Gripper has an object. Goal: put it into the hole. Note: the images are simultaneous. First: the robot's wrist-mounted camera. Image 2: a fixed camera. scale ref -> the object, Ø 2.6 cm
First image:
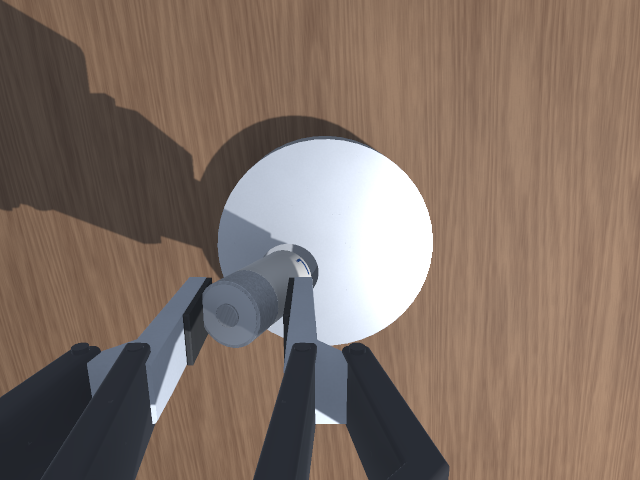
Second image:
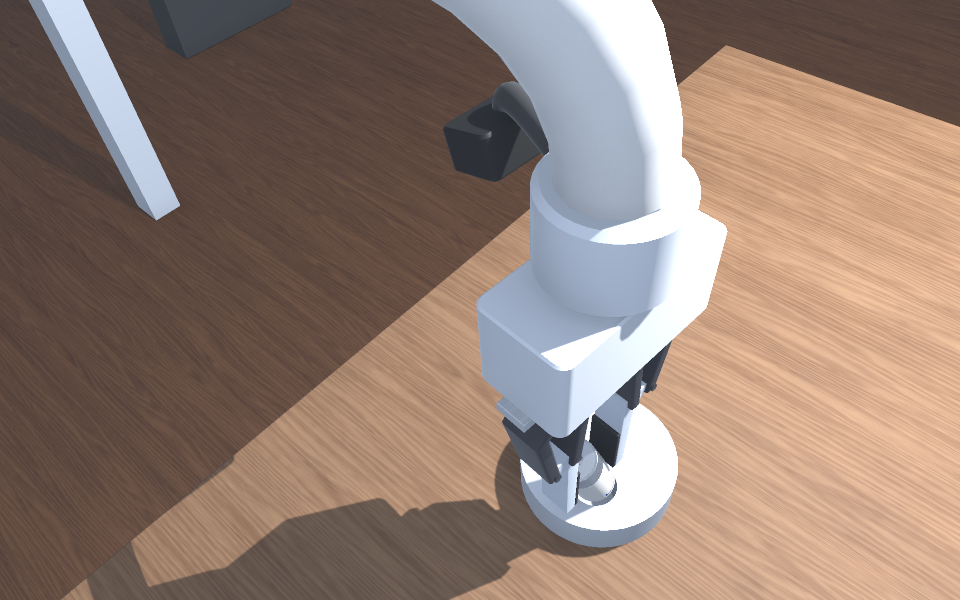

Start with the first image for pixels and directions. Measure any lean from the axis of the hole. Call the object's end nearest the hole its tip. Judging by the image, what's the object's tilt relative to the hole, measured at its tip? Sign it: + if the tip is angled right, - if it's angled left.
21°
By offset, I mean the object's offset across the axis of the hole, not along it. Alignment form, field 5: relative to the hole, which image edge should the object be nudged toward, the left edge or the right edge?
Right edge
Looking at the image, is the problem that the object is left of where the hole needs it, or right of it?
It's left of it.
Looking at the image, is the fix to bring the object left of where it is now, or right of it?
The fix is to bring it right.
